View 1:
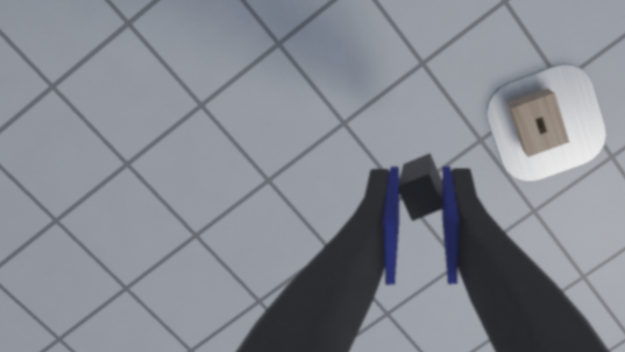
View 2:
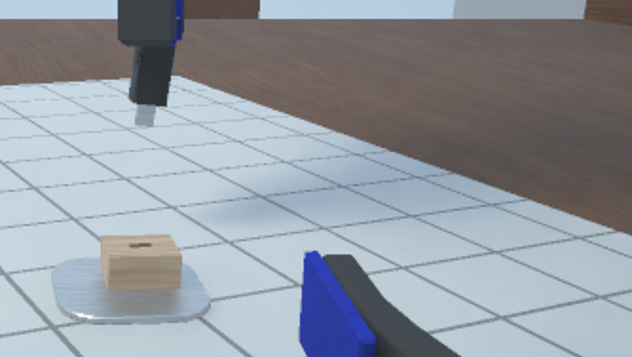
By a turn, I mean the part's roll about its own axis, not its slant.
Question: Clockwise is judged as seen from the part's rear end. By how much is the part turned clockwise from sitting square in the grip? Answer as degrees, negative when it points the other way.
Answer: -23
